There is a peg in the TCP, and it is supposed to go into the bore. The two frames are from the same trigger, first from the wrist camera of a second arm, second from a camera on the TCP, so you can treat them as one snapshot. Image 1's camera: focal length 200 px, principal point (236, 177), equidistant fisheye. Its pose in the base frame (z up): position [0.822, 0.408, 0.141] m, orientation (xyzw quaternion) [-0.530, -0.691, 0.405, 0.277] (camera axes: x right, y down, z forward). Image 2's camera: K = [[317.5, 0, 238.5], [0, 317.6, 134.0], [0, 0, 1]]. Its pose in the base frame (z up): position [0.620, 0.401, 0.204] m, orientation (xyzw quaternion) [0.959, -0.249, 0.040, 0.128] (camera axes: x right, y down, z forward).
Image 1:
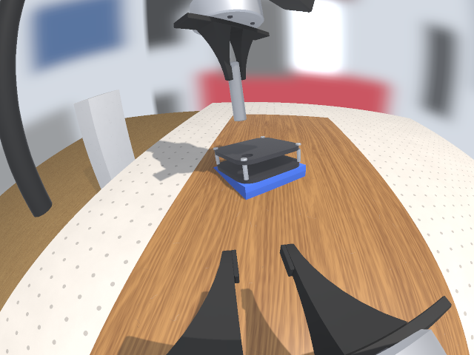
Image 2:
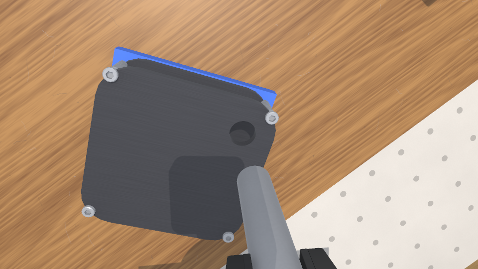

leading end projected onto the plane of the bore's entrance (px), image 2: (243, 139)
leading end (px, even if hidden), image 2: (253, 179)
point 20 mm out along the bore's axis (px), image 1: (245, 138)
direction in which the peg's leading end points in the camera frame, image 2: [-0.09, -0.39, 0.92]
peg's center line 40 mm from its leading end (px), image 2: (271, 250)
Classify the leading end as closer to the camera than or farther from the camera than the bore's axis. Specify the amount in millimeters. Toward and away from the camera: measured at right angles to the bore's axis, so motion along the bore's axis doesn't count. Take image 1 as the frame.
farther, 2.1 mm
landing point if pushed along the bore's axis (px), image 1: (244, 155)
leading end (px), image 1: (240, 120)
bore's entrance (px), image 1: (247, 155)
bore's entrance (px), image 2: (242, 133)
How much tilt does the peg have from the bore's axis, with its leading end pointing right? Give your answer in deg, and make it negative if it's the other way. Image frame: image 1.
0.1
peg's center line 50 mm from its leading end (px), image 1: (234, 75)
